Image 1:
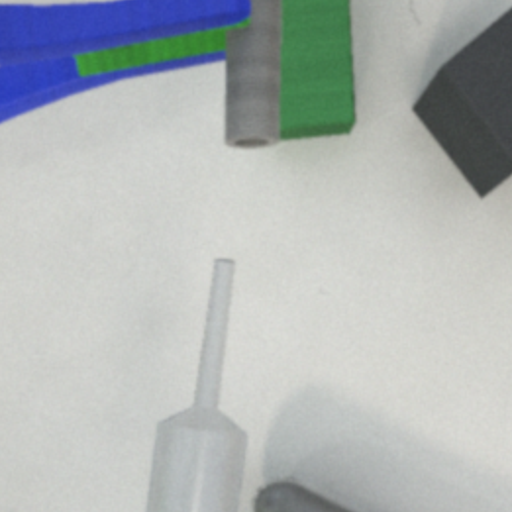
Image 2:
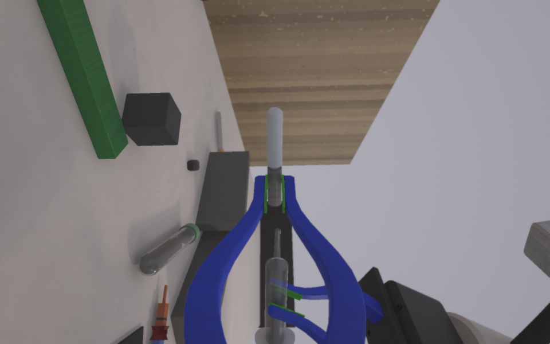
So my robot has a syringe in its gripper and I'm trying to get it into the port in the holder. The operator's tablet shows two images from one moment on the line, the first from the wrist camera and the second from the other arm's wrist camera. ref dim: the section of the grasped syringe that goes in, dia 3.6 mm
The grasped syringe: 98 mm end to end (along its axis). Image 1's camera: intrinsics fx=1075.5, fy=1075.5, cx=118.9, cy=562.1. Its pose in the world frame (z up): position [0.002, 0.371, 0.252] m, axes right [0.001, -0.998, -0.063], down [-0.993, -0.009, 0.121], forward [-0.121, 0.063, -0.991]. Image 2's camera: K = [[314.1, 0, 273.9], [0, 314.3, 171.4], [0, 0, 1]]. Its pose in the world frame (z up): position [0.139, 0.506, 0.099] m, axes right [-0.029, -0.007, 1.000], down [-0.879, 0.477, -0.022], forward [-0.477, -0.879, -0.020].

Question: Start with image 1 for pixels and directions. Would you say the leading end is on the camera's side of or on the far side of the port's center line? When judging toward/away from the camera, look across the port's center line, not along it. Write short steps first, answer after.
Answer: Image 1: leading end at (225,260), port at (251,142)
Image 2: leading end at (277,229), port at (274,202)
Let g be the gap along the axis, d the offset away from image 1's camera, and s the offset to the right in image 1
s ≈ -3.4 mm
In image 1 it looks 15.3 mm out along the axis: 0.98 g + 0.22 d = 15.3
In image 2 it looks 1.8 mm across the axis (right is positive): -1.0 d + 0.05 s = 1.8
Solving: g = 16.1 mm, d = -2.0 mm
So: camera's side
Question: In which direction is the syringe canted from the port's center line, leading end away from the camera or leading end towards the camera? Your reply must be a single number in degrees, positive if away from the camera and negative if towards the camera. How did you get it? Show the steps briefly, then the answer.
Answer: If it were straight, the syringe would be seen about 83° from end-on
It's seen about 84° from end-on
Its back end leans 84 - 83 = 1° away from the camera, so its leading end points towards the camera
So: -1
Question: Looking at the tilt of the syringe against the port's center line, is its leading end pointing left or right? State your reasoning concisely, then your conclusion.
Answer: Leading end at (225,260)
30 mm back along its center line: (196,472)
If it were straight, that would be at (222,474)
The difference has a component of 25.6 px left
At about 6.94 px/mm, that's 25.6 / 6.94 = 3.7 mm
Its back end leans asin(3.7 / 30) = 7° that way, so its leading end points right
So: right
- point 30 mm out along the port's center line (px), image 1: (248,361)
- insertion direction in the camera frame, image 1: [0.00, -0.99, -0.15]
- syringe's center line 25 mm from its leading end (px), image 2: (276,266)
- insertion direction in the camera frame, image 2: [0.00, -0.88, -0.48]
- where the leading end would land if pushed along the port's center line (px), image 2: (277,206)
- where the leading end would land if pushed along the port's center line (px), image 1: (226,139)
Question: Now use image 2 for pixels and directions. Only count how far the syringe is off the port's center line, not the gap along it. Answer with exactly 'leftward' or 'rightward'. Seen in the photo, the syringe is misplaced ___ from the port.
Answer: rightward
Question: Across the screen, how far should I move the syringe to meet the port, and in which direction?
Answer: 1.8 mm to the left
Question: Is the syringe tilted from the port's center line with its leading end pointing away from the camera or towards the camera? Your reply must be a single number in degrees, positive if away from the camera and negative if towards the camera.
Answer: 7
